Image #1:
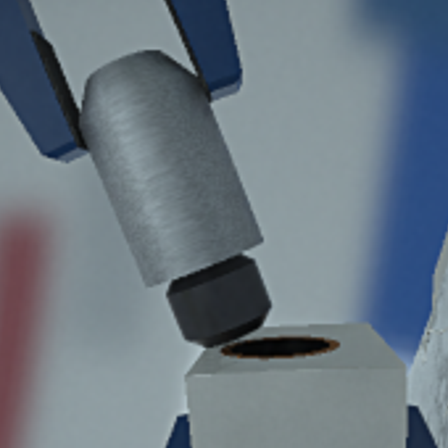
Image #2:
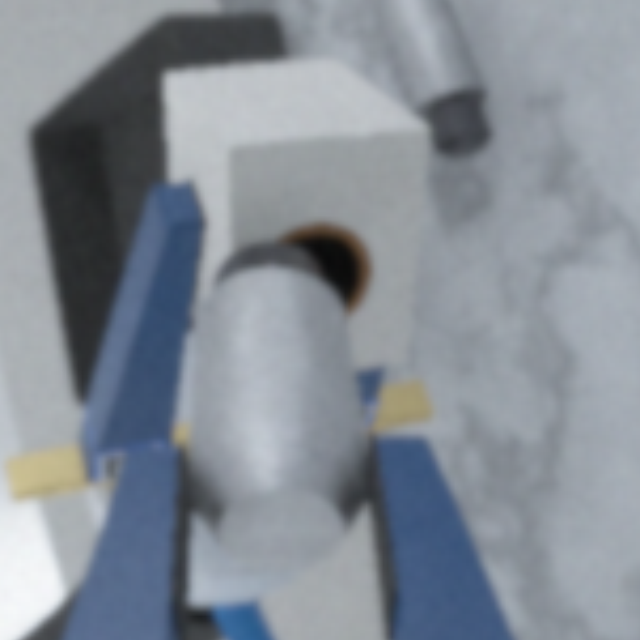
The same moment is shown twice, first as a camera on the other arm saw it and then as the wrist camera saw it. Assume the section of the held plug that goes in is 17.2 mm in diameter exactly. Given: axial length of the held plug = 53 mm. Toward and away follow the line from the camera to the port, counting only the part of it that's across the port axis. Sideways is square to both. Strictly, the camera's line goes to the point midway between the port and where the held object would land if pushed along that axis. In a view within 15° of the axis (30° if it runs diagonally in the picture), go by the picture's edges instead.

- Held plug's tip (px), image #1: [232, 334]
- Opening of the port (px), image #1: [279, 346]
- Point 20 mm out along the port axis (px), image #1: [273, 234]
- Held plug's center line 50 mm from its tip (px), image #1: [130, 82]
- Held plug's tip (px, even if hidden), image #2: [267, 279]
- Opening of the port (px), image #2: [312, 281]
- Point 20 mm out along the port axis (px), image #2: [360, 346]
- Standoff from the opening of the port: 2 mm
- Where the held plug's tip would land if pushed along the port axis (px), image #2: [263, 273]
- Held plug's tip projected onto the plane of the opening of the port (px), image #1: [233, 346]

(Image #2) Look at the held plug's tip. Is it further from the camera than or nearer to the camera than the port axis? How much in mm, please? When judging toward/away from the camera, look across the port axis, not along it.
Nearer, 7 mm

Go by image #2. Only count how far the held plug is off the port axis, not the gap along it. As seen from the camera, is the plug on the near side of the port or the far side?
near

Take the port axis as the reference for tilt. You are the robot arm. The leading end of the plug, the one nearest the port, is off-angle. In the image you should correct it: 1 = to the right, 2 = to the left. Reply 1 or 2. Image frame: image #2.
2

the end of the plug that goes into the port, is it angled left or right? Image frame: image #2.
right

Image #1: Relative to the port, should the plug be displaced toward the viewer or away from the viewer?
Toward the viewer

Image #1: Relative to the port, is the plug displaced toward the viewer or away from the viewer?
Away from the viewer
